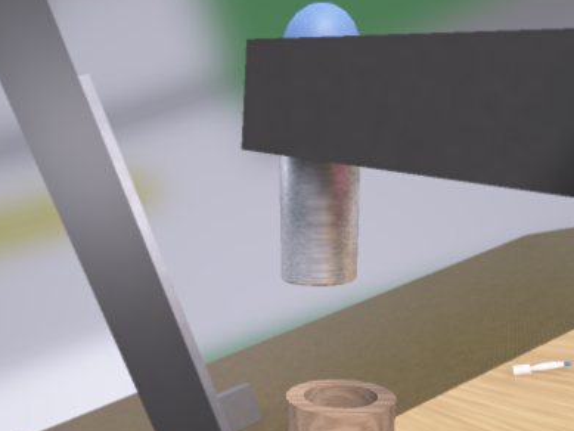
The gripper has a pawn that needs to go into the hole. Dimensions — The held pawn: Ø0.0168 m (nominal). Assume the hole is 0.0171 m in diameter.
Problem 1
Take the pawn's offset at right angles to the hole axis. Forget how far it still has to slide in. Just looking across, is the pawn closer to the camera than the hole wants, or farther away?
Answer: farther away
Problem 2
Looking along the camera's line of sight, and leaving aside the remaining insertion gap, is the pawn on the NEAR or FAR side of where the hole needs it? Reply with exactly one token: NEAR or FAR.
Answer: FAR
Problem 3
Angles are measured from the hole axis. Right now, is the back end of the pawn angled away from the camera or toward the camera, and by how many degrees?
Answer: Toward the camera, 6 degrees
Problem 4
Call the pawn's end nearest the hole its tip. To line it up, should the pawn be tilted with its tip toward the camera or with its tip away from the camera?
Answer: Tilt it 6° with its tip toward the camera.
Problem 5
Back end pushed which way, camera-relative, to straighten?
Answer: Away from the camera.
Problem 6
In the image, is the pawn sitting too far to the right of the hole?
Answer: No
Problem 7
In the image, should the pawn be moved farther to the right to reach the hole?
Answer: Yes
